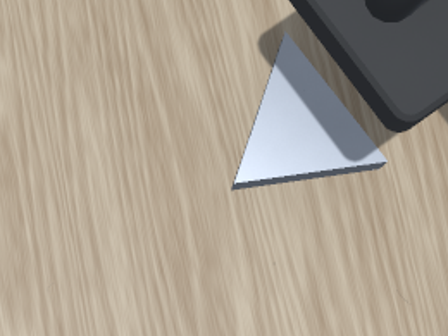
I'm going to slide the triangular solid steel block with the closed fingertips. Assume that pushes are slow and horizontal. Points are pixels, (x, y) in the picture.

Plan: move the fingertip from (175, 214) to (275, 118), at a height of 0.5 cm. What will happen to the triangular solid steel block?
It slides along with almost no turn.
